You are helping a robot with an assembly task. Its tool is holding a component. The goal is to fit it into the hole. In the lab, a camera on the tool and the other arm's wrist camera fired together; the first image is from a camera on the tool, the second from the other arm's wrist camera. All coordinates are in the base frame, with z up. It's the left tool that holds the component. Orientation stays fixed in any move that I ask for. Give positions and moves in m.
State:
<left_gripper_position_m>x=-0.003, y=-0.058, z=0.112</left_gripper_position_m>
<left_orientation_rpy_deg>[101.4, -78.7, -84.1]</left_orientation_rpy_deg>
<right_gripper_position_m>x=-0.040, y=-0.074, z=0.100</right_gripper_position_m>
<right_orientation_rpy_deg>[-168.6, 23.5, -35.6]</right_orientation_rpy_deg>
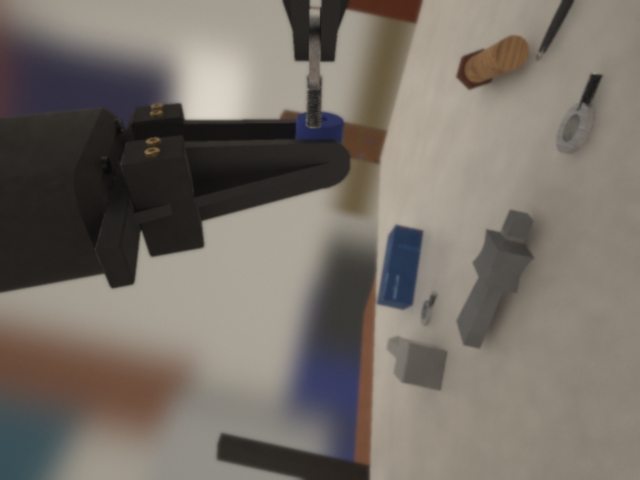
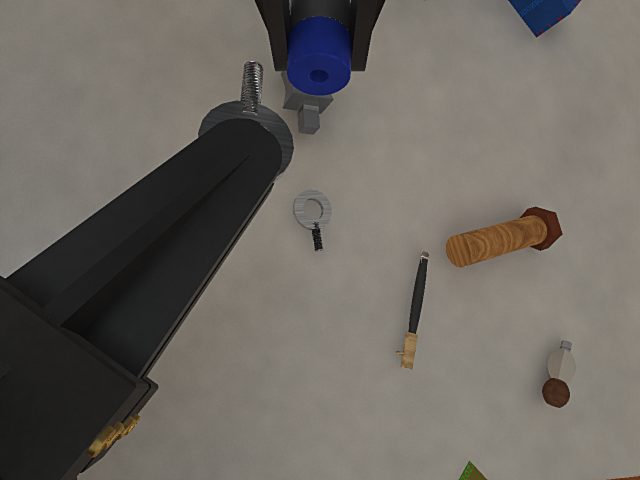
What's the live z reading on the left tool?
0.112

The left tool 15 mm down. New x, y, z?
x=-0.003, y=-0.058, z=0.097
